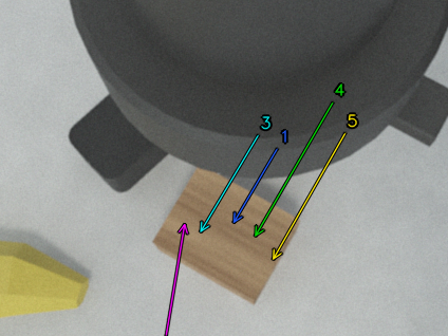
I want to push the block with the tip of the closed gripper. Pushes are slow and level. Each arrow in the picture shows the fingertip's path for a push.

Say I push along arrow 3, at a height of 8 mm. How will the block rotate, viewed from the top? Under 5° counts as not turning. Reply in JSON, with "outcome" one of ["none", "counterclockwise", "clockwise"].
{"outcome": "counterclockwise"}
